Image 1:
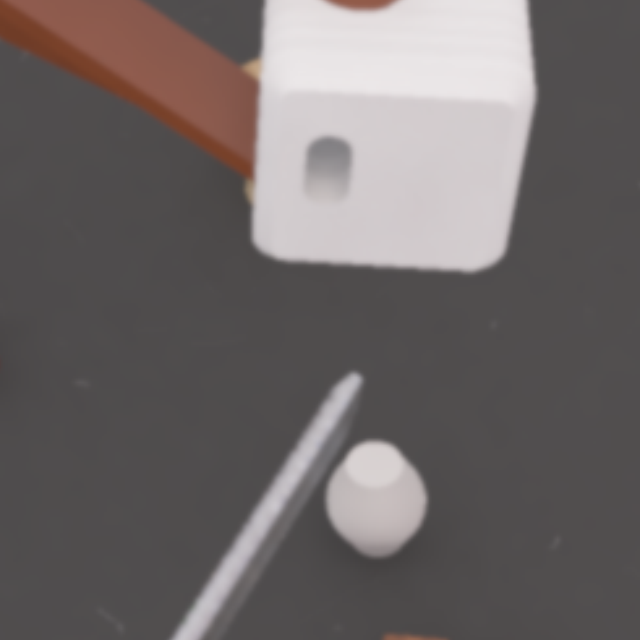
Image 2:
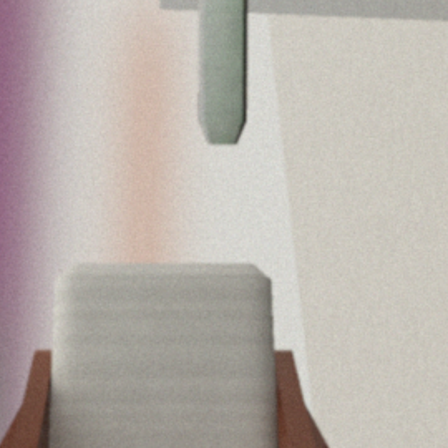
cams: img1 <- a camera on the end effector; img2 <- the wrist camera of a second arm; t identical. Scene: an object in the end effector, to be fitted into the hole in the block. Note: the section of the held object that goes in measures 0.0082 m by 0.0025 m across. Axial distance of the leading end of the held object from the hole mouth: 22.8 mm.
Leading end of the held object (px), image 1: (354, 388)
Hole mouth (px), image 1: (327, 171)
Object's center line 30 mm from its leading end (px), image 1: (226, 591)
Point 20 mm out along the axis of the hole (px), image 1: (325, 300)
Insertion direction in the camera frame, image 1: [0.08, -0.71, 0.70]
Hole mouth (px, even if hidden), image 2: (153, 273)
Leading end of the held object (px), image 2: (222, 144)
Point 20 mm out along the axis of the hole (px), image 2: (154, 151)
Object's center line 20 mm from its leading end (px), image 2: (223, 23)
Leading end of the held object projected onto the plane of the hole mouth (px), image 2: (225, 280)
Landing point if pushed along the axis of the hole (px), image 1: (355, 239)
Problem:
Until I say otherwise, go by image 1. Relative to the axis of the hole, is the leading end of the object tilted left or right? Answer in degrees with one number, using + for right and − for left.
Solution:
25.2
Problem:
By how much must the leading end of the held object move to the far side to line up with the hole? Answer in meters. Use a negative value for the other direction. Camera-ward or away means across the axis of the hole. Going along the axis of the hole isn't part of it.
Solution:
-0.011
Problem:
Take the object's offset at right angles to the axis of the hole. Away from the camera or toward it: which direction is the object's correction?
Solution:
Toward the camera.
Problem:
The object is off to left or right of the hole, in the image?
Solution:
Right
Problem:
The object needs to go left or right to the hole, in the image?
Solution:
Left
